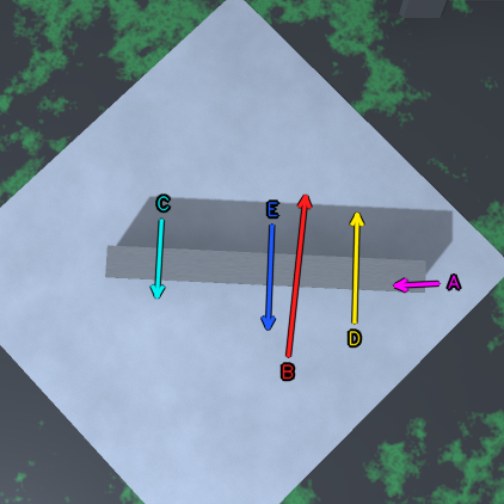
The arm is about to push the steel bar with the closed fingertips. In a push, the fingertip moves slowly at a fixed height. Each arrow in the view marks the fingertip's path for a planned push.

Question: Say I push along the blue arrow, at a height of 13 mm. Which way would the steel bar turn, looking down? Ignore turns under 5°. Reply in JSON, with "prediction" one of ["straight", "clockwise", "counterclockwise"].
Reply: {"prediction": "clockwise"}
